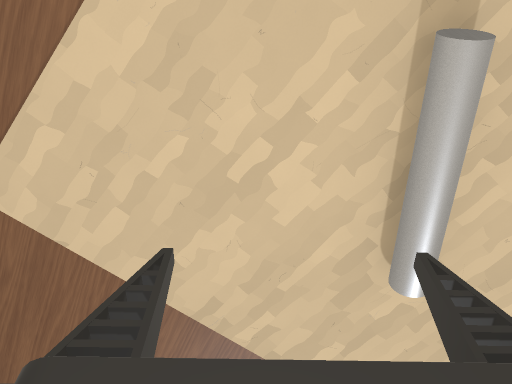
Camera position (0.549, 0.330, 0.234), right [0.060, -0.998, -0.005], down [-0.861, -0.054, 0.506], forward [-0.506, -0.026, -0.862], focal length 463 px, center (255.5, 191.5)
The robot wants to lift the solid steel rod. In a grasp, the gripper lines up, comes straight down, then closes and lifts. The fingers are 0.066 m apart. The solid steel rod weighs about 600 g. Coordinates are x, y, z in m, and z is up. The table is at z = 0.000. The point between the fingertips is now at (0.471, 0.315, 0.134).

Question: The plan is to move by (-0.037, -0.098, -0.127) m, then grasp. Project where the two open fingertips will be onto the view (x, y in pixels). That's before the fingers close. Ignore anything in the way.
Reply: (388, 174) and (507, 176)

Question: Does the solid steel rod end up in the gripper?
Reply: Yes.

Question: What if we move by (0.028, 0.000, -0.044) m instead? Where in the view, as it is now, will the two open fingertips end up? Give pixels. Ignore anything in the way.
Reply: (192, 103) and (395, 107)

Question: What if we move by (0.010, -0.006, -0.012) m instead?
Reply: (199, 203) and (430, 207)
